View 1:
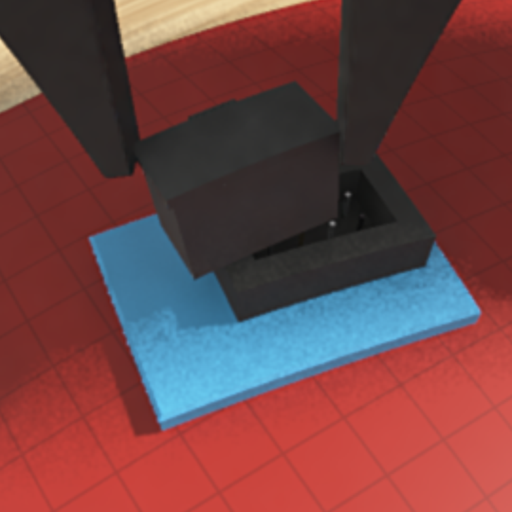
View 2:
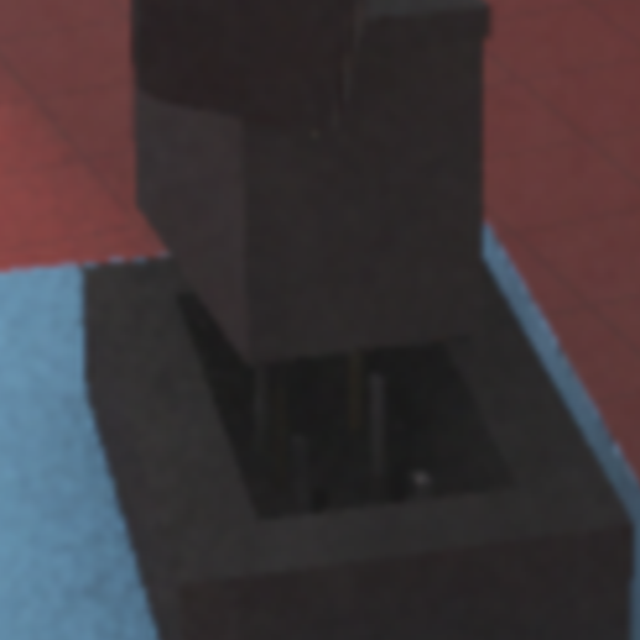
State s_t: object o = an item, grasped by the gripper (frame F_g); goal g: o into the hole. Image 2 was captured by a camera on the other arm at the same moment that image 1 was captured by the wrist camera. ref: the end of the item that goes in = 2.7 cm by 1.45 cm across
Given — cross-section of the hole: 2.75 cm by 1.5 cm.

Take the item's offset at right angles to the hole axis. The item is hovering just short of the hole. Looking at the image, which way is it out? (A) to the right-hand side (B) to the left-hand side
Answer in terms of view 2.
B
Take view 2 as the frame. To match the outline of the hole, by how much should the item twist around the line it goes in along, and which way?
Clockwise, 5°.
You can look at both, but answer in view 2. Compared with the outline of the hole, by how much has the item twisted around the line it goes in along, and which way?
Anticlockwise, 5°.
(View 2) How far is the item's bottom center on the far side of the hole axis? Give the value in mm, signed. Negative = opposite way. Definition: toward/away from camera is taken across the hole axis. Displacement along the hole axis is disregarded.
11.7
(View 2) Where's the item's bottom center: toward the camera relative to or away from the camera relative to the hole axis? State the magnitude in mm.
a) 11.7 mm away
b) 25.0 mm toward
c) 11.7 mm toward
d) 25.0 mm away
a
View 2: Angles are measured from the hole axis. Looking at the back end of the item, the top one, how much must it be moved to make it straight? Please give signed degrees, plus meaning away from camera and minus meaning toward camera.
-5°
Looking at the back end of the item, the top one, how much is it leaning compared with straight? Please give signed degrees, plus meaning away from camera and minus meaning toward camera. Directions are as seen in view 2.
+5°
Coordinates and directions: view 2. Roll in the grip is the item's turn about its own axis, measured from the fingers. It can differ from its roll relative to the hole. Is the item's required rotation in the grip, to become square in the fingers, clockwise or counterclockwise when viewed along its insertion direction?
Clockwise
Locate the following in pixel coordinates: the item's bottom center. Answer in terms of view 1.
(248, 221)
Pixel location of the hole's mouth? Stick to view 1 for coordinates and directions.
(311, 210)
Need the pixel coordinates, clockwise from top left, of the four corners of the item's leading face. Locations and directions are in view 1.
(161, 227), (296, 169), (337, 218), (194, 281)
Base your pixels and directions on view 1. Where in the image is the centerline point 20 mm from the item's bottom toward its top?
(235, 137)
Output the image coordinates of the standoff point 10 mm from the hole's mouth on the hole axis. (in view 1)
(315, 171)
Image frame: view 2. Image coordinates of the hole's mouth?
(337, 385)
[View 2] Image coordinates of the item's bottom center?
(301, 272)
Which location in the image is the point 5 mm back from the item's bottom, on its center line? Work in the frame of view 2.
(299, 196)
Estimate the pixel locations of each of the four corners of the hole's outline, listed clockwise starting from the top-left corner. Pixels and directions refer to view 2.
(174, 294), (406, 268), (519, 487), (257, 521)
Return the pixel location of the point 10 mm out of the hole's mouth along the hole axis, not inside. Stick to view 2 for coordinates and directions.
(336, 234)
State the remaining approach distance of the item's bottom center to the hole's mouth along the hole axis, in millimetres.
1.5 mm
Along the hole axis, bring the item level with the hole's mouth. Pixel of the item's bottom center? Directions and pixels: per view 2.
(301, 294)
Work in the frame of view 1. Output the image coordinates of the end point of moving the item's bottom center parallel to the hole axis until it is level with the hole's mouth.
(248, 226)
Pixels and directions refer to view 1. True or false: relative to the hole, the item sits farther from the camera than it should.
False
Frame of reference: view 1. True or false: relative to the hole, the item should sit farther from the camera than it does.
True
